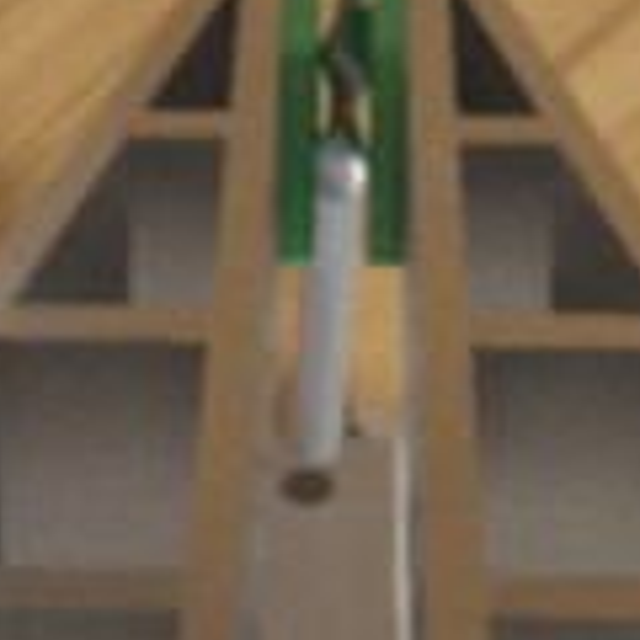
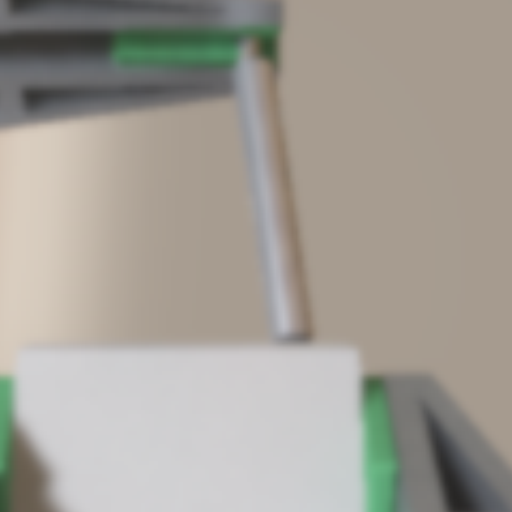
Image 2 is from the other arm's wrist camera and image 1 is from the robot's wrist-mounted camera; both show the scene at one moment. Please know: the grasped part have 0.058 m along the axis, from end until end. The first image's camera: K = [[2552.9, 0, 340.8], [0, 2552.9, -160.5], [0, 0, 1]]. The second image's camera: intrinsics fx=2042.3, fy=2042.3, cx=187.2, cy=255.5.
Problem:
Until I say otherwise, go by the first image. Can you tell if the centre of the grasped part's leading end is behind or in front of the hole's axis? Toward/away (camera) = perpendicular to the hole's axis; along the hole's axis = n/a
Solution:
Behind
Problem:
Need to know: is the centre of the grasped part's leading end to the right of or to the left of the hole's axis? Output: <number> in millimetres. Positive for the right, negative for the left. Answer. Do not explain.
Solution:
0
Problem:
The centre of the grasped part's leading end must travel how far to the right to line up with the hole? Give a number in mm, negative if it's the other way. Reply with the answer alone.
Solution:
0
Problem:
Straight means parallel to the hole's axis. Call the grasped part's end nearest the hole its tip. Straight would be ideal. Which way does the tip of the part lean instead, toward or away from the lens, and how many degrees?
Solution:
Away from the lens, 7°
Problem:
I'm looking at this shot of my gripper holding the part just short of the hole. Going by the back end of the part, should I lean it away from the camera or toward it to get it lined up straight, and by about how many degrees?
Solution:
Away from the camera, 7°
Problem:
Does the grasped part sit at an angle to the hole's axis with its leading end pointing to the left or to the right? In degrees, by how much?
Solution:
3 degrees left
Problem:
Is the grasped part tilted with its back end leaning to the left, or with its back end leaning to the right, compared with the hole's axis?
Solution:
Right
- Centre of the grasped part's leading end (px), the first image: (313, 448)
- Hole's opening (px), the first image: (307, 486)
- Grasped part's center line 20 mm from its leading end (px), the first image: (329, 248)
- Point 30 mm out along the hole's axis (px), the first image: (310, 147)
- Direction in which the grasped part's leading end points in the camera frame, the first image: [-0.06, 0.82, 0.56]
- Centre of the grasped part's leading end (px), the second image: (292, 344)
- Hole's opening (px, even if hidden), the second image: (275, 372)
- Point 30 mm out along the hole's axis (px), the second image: (269, 59)
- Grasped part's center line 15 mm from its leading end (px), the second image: (269, 181)
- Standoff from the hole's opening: 2 mm
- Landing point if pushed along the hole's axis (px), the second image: (293, 370)
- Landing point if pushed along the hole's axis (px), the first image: (313, 473)
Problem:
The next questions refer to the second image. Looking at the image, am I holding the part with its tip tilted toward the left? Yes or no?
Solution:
No
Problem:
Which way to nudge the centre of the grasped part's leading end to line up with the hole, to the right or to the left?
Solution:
Left
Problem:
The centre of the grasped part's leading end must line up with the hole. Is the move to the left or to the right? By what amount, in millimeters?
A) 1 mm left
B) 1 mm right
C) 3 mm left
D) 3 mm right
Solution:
A
